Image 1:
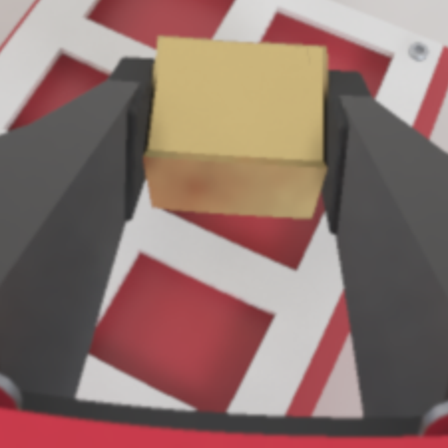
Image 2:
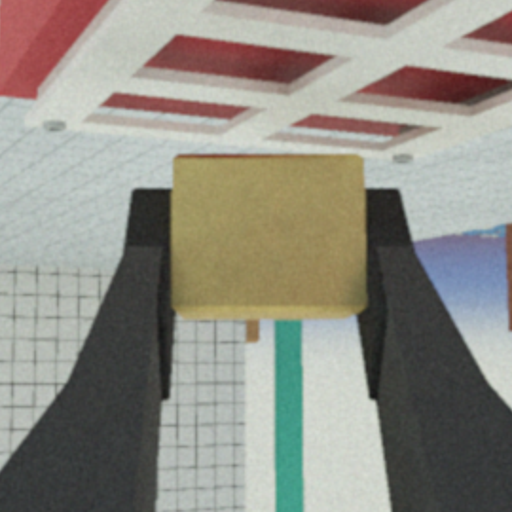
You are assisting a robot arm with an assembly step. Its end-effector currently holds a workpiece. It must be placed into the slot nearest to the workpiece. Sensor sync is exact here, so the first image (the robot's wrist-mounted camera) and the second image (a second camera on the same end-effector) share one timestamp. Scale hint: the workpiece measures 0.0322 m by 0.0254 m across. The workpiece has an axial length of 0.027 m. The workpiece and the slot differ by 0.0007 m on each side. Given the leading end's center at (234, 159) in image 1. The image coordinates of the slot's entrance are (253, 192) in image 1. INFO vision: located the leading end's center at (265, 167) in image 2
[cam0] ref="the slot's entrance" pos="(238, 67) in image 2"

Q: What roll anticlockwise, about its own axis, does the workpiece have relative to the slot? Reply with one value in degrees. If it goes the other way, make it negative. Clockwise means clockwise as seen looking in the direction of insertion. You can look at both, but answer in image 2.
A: +22
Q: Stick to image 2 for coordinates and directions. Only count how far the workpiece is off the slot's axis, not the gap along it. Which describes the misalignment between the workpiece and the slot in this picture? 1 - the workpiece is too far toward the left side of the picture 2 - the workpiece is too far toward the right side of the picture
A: 2
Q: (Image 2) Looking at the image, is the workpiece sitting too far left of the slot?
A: No
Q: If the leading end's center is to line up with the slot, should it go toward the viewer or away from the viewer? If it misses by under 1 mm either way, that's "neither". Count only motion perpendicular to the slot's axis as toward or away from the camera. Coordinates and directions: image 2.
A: neither
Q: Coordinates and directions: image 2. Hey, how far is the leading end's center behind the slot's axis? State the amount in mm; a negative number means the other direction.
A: -0.6
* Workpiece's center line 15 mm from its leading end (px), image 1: (237, 126)
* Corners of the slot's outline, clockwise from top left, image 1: (214, 117), (342, 173), (296, 271), (161, 209)
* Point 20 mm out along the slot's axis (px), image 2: (238, 175)
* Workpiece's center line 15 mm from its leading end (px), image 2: (265, 250)
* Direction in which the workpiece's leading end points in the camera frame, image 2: [0.00, -0.99, 0.12]
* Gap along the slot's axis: 18.8 mm
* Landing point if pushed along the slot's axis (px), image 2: (265, 66)
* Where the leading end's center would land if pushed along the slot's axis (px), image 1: (232, 193)
